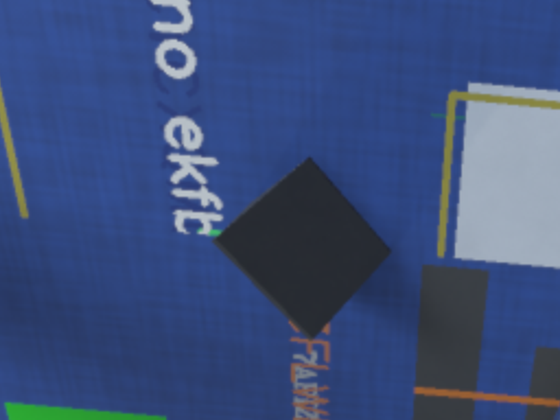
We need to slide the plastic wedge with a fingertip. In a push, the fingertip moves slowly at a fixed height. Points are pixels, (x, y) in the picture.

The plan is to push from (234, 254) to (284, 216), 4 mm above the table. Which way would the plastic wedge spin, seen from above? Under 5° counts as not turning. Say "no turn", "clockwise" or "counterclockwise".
clockwise
